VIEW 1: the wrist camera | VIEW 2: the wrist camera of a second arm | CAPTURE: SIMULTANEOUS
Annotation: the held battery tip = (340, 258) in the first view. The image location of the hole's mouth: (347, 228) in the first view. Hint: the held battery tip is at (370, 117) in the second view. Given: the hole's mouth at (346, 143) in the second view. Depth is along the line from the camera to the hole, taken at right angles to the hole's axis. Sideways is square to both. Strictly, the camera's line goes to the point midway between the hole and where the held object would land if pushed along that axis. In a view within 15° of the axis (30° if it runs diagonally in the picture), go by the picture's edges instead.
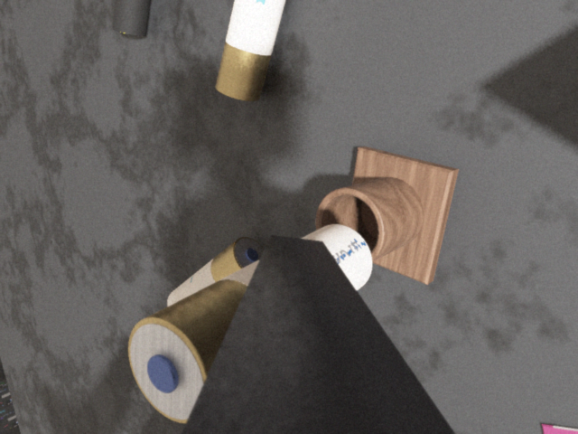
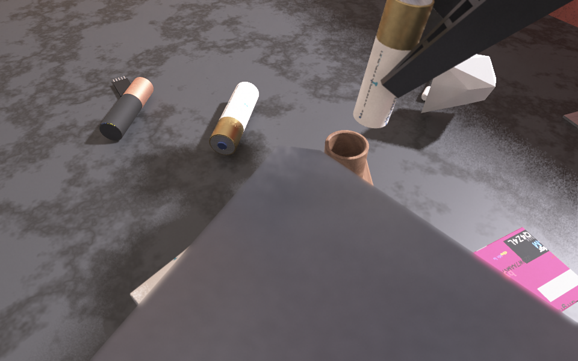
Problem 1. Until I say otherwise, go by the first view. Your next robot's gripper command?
Tilt the held battery's tail end 5° up in the image and 5° away from the camera, pivoting on its leading end. Move the held battery 7.8 mm up in the image and 8.5 mm away from the camera. Then guide it straight in.
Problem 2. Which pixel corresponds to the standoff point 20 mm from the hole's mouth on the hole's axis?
(312, 241)
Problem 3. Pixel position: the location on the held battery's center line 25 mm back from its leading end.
(295, 287)
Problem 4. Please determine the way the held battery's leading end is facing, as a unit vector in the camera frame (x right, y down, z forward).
[0.54, -0.23, 0.81]
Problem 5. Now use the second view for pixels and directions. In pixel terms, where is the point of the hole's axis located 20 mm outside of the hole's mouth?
(350, 118)
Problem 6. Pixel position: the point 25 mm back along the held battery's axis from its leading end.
(382, 81)
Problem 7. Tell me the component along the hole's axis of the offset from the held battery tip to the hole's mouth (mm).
21.4
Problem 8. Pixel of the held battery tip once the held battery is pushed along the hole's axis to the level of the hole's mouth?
(365, 144)
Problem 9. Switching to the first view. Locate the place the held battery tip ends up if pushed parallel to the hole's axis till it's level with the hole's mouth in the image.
(376, 241)
